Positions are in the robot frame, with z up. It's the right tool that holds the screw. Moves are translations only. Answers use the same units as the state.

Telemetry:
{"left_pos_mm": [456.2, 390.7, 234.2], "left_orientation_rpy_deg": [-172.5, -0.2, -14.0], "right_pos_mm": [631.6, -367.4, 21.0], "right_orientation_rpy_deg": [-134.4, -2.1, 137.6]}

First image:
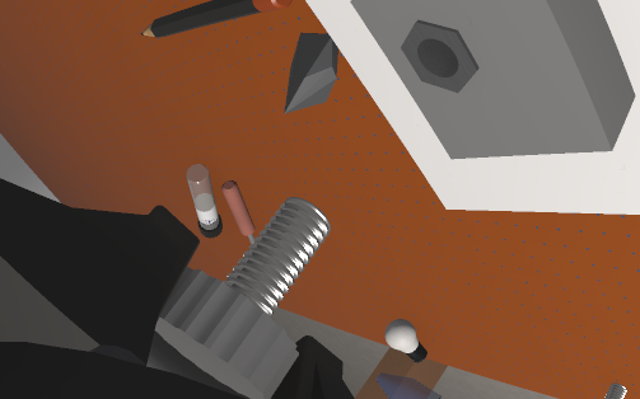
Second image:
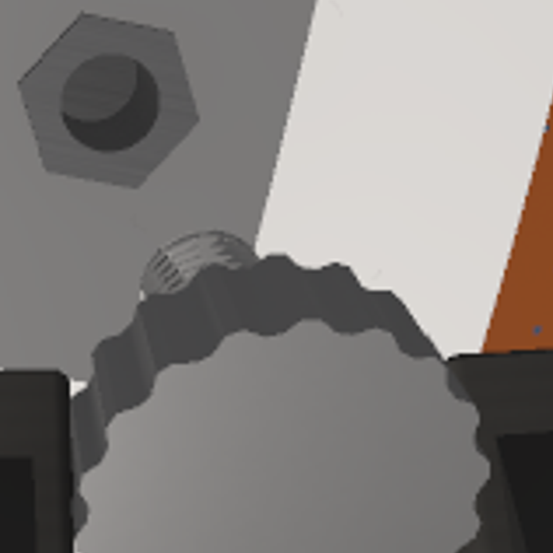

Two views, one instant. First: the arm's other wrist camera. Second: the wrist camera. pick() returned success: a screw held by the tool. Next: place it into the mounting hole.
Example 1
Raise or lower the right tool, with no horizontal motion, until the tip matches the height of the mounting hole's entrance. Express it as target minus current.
[0.0, 0.0, -51.1]
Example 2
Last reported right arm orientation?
[-134.4, -2.1, 137.6]
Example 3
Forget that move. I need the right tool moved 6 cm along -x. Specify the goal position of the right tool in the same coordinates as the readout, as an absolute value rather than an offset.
[571.6, -367.4, 21.0]
